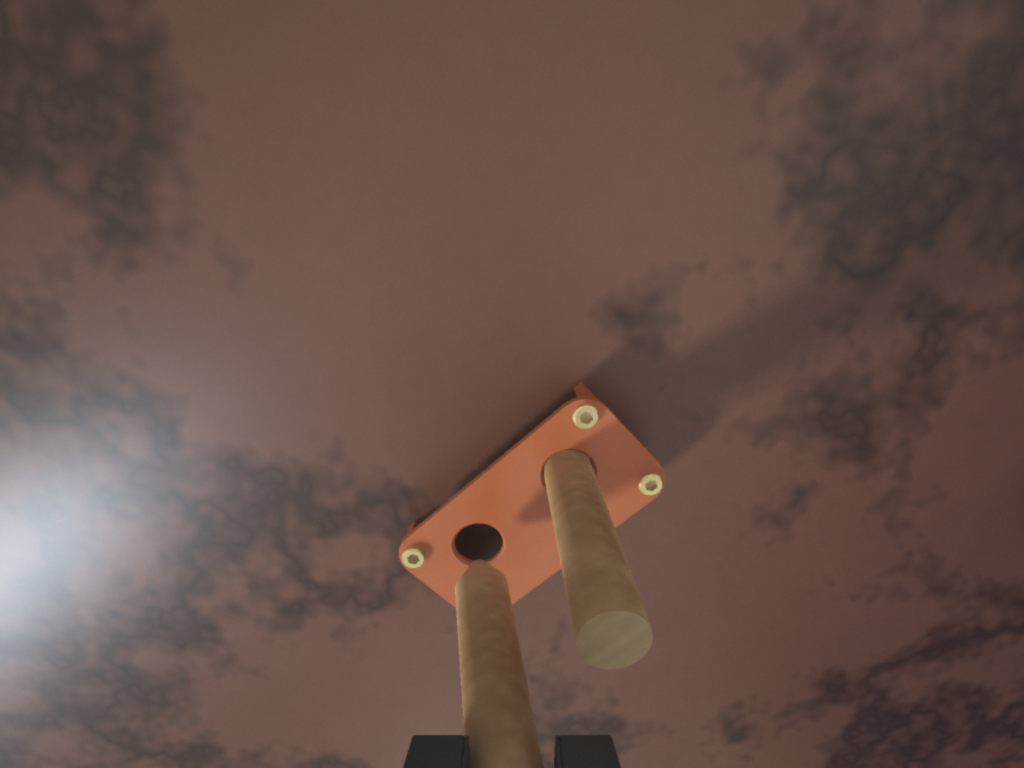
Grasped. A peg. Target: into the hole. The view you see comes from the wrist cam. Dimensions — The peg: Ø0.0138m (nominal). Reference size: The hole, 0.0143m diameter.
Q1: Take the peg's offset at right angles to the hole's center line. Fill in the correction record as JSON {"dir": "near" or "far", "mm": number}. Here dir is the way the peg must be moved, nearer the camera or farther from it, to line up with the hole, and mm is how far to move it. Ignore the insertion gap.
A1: {"dir": "far", "mm": 1.0}

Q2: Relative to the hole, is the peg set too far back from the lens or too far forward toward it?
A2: Too far forward toward the lens, 1.0 mm.

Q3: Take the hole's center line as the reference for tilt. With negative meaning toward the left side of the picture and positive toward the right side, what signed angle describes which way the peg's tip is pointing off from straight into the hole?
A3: -6°
